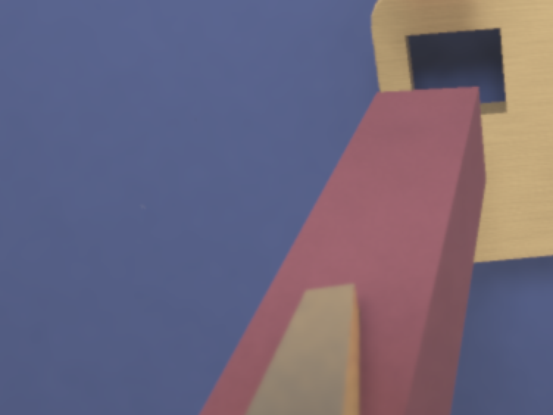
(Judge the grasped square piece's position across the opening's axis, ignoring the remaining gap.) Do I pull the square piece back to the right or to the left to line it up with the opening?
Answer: right
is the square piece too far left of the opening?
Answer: yes
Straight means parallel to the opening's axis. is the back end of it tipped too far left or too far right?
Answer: left
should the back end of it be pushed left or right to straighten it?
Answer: right
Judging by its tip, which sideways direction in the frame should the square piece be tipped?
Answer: Left
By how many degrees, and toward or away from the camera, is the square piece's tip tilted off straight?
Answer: 4 degrees, away from the camera.
